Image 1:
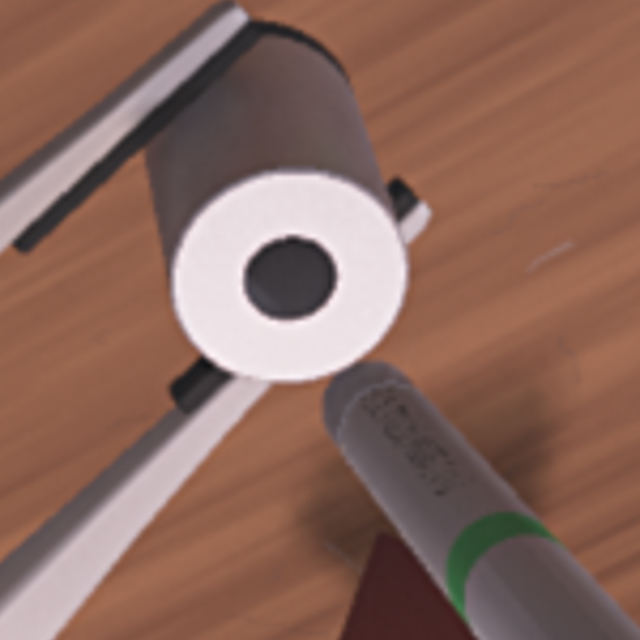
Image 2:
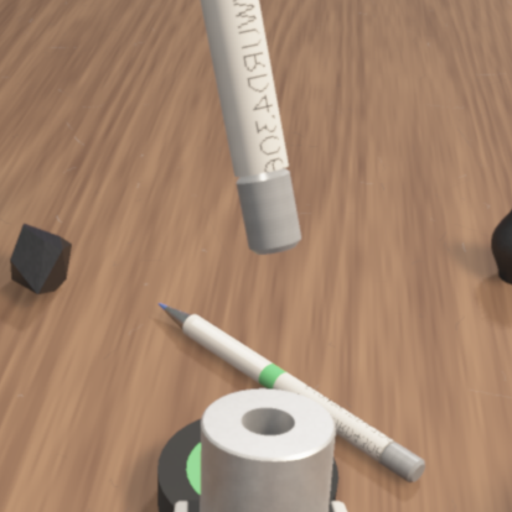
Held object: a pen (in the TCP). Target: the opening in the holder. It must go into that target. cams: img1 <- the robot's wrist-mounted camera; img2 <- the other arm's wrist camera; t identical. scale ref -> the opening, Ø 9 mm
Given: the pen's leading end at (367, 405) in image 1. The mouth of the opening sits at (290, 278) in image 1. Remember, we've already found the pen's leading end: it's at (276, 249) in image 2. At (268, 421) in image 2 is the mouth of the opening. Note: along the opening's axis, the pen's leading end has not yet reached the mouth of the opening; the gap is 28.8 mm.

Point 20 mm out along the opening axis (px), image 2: (273, 311)
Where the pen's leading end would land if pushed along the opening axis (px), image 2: (268, 409)
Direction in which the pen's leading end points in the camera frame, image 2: [0.21, 0.94, 0.28]

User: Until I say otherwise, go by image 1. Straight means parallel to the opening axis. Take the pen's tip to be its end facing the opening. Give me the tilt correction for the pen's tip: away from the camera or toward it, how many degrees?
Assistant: Toward the camera, 16.5°

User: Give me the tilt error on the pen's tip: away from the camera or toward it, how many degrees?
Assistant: Away from the camera, 16.5°
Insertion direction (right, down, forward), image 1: [-0.17, -0.44, 0.88]

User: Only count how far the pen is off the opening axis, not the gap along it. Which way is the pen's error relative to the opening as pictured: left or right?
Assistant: Right

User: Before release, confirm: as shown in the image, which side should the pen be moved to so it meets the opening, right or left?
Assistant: Left
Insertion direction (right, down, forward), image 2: [-0.01, 0.88, 0.48]
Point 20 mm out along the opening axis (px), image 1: (317, 381)
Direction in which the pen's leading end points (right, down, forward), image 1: [-0.19, -0.15, 0.97]

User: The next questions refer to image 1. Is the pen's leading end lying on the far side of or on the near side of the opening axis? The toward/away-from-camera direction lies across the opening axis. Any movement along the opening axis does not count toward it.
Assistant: Near side
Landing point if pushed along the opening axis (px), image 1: (323, 255)

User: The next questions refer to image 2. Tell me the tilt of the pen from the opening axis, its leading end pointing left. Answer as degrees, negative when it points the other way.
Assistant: -13.3
